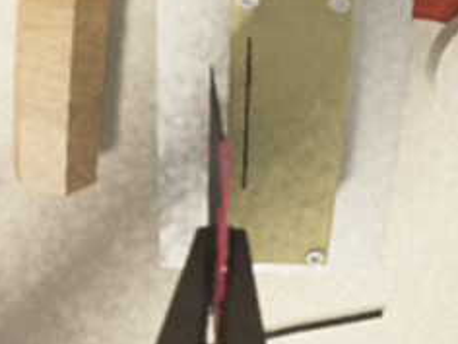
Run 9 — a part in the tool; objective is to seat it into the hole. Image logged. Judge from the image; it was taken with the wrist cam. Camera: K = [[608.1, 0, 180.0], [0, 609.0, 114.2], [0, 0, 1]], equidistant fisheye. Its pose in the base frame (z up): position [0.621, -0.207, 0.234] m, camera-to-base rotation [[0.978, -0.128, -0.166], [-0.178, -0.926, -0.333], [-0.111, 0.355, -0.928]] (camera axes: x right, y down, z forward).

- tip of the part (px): (209, 142)
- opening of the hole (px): (246, 117)
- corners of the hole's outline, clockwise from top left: (247, 41), (251, 41), (245, 186), (241, 186)
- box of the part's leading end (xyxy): [206, 67, 212, 211]
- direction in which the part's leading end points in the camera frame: [0.01, -0.29, 0.96]
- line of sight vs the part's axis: 19 degrees
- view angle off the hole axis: 21 degrees
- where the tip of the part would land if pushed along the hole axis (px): (210, 138)

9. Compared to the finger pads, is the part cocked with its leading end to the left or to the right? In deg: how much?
6 degrees left

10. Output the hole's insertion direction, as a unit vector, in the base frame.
[0.00, 0.00, -1.00]

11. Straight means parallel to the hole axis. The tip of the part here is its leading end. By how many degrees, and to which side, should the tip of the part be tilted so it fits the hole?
5° to the right

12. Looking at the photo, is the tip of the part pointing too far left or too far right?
It's pointing too far left.

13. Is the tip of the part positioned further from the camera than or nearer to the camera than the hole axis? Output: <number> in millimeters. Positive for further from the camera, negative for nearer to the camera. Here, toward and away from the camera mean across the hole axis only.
9

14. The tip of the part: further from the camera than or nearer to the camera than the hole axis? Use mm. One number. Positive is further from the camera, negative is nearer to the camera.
9

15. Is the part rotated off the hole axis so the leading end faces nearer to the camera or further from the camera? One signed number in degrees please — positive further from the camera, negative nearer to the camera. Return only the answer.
5

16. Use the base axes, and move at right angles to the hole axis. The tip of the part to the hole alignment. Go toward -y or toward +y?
+y

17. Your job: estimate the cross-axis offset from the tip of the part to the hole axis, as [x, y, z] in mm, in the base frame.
[13.4, 5.9, 0.0]

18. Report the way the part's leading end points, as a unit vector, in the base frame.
[-0.11, -0.05, -0.99]

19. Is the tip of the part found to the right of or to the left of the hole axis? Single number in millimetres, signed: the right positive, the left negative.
-12
